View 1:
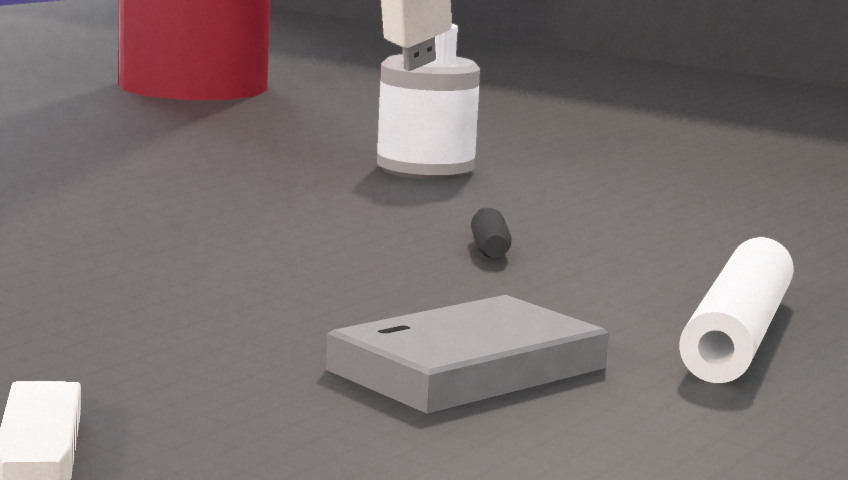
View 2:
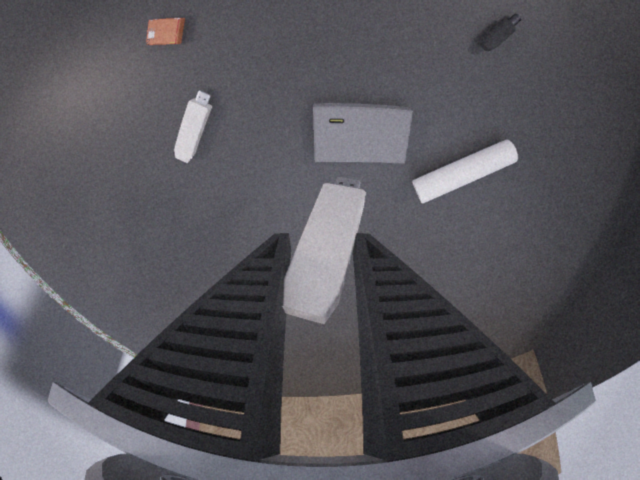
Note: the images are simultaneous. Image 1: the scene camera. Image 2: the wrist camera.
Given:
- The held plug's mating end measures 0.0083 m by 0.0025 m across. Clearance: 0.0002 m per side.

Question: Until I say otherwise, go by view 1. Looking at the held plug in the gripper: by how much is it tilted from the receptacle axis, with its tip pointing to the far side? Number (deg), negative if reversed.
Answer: 18
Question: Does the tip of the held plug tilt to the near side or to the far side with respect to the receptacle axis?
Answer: Far side
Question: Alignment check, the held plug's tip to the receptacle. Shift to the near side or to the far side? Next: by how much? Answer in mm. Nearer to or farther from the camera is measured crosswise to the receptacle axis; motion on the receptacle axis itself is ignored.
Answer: 1.6 mm to the far side
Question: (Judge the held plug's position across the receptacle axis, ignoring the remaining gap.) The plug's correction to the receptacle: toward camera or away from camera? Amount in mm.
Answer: Away from camera, 1.6 mm.
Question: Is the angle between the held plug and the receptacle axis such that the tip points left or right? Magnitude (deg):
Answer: 6 deg right
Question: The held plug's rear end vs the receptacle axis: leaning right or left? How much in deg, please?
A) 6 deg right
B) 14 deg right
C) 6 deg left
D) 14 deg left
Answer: C
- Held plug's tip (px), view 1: (420,64)
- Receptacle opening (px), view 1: (394,329)
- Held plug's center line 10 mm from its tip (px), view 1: (417,21)
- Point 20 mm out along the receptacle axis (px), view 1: (398,242)
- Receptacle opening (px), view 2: (336,120)
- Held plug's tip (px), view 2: (348,180)
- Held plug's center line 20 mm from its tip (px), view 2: (334,224)
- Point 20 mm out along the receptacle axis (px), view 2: (338,132)
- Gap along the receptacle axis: 59.9 mm
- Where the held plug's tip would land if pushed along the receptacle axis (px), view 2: (338,126)
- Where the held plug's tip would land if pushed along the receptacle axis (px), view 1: (406,332)
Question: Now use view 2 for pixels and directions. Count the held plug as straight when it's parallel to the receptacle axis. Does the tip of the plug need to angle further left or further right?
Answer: Further left
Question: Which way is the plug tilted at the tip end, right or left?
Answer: Right
